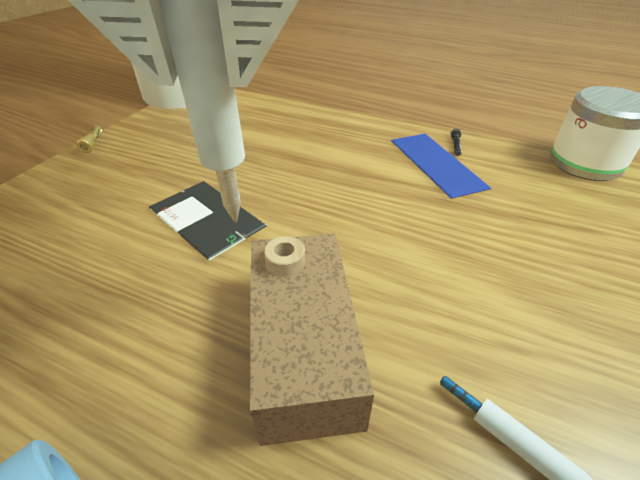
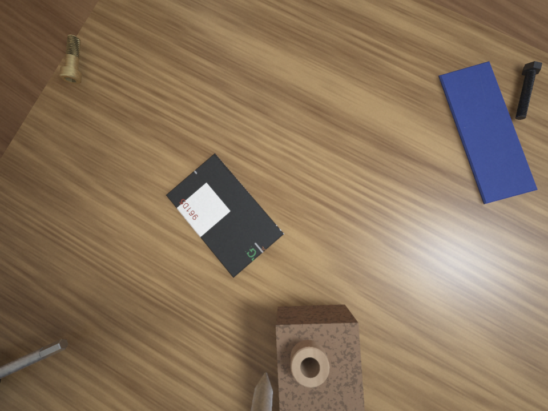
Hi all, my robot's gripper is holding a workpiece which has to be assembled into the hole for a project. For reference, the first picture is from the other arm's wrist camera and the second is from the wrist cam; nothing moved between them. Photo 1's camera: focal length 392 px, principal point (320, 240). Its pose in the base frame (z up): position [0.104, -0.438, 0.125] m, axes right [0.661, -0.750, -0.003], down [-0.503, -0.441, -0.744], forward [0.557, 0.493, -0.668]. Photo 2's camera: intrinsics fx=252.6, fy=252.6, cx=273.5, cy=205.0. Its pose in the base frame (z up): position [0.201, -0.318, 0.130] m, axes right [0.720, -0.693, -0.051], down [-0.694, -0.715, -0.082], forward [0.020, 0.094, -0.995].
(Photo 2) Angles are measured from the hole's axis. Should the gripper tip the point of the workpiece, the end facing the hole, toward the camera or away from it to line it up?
Away from it

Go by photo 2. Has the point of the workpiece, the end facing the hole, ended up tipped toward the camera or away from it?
Toward the camera

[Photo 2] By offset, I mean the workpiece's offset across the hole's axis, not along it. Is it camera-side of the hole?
Yes.

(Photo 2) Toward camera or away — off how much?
3.6 mm toward the camera.

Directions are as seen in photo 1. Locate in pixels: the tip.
(235, 221)

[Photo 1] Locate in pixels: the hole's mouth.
(284, 249)

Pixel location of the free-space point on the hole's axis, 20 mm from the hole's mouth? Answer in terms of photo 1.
(280, 203)

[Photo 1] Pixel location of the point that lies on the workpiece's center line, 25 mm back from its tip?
(223, 160)

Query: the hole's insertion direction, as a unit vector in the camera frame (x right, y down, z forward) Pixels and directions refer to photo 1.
[0.00, 0.74, 0.67]

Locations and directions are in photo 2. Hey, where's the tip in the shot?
(265, 373)

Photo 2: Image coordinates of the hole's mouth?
(310, 367)

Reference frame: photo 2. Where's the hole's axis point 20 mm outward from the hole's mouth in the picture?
(316, 405)

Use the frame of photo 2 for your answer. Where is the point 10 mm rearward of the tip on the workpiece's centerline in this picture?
(263, 395)

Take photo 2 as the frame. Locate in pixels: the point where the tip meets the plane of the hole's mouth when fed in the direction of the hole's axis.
(268, 356)

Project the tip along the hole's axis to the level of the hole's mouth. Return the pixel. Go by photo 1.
(240, 245)

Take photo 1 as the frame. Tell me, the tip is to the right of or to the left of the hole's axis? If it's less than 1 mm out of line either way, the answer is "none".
left

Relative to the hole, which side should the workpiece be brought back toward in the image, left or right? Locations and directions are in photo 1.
Right
